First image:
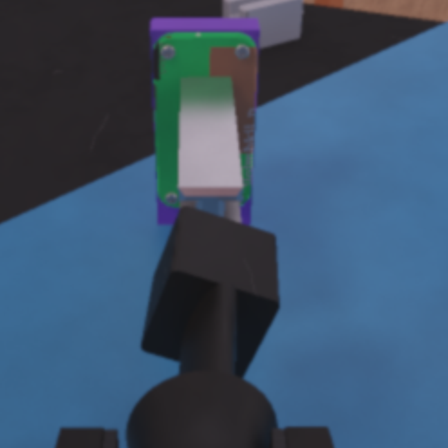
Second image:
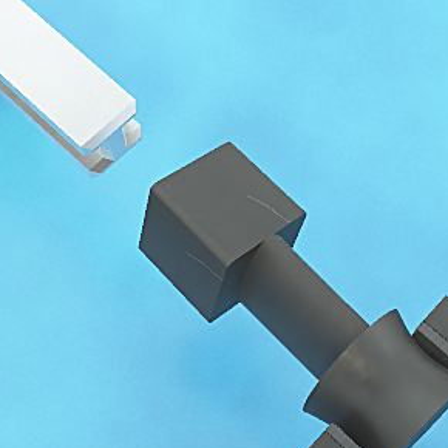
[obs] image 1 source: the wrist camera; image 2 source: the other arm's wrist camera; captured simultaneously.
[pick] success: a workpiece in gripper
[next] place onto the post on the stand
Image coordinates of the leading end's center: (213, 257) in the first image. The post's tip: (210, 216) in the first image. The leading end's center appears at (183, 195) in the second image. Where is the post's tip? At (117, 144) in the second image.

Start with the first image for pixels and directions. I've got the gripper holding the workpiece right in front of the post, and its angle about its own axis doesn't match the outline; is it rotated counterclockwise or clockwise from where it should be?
It's rotated 19° clockwise from where it should be.
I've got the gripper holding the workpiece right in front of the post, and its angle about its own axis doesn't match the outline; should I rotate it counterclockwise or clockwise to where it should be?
Rotate it 19° counterclockwise.
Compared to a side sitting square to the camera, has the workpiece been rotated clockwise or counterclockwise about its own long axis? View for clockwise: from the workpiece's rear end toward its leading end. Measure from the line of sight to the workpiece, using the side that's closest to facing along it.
Clockwise
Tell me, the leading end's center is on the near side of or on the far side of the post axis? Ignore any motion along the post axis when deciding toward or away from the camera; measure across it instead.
Near side
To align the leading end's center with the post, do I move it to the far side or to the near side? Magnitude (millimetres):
Far side, 5 mm
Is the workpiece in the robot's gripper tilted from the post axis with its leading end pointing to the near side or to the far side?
Far side
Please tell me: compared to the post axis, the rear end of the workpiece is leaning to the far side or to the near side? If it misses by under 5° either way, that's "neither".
neither
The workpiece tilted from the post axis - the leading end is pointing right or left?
Right
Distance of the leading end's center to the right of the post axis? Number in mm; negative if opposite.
0
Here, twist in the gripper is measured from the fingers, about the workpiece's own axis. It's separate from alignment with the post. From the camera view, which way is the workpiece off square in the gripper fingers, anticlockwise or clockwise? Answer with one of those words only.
clockwise
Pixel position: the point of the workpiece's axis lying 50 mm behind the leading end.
(201, 420)
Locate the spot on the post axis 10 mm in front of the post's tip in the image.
(211, 239)
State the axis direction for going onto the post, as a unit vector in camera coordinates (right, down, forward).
[0.00, -0.54, 0.84]
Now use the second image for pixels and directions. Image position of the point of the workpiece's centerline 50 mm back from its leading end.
(338, 349)
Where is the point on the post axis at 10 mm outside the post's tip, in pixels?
(146, 170)
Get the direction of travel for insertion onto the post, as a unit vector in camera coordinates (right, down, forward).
[-0.72, -0.63, 0.28]
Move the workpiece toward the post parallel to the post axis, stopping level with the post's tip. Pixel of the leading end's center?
(116, 135)
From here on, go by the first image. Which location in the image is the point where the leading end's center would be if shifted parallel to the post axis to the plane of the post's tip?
(211, 203)
